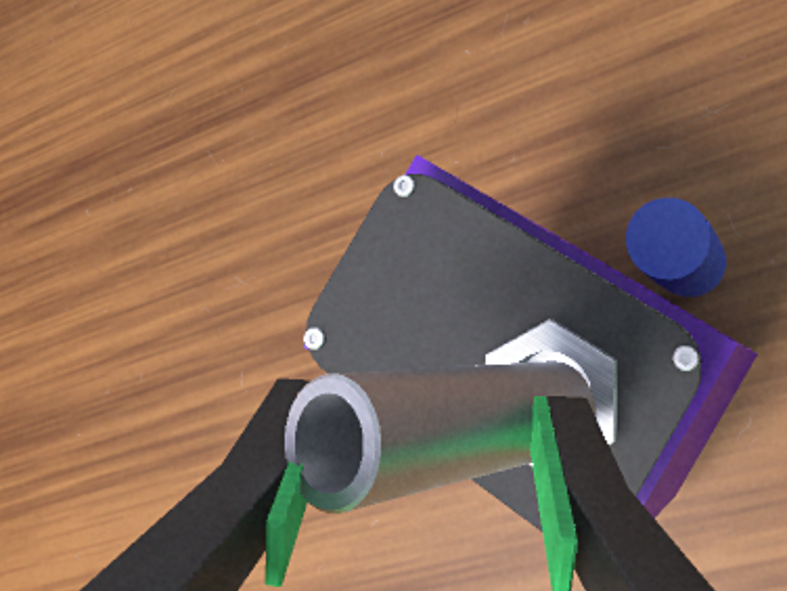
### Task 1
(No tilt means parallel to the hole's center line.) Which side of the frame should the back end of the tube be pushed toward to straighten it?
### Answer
Right
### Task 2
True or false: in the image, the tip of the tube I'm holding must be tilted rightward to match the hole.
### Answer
False
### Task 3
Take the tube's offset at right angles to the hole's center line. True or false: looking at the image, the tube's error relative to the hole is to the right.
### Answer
True
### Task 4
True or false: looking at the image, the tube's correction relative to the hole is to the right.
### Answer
False
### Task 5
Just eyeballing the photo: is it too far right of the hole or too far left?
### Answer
It's too far right.
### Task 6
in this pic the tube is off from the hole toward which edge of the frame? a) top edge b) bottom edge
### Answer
b
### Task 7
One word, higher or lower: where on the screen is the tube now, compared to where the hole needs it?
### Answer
lower
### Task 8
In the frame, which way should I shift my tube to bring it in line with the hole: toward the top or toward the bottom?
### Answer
top
